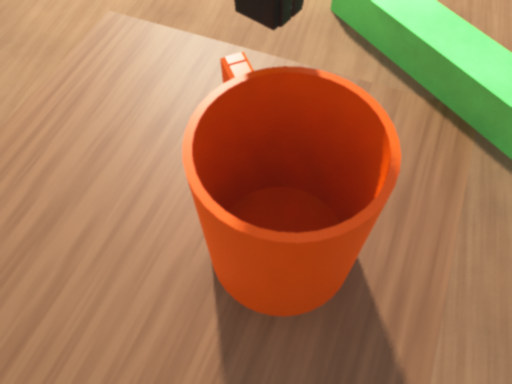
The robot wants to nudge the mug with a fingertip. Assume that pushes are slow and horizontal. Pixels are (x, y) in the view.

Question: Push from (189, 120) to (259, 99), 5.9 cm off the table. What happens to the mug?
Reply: It slides, and turns clockwise by about 30° (seen from above).
